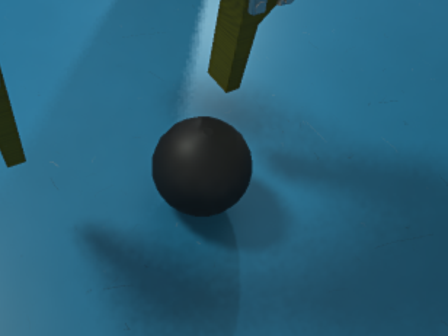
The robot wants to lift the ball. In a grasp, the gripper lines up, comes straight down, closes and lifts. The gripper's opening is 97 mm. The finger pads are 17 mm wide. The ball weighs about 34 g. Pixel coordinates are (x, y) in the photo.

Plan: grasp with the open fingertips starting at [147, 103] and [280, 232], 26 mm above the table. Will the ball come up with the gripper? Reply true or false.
true
